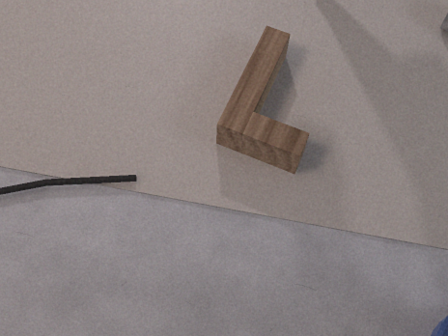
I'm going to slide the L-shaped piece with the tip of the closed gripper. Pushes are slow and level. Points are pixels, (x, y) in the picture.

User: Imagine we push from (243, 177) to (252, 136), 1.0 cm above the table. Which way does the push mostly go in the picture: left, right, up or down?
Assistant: up

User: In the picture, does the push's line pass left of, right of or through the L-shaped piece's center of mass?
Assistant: Through it

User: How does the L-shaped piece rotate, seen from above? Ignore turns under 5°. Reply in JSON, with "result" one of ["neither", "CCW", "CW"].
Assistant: {"result": "neither"}
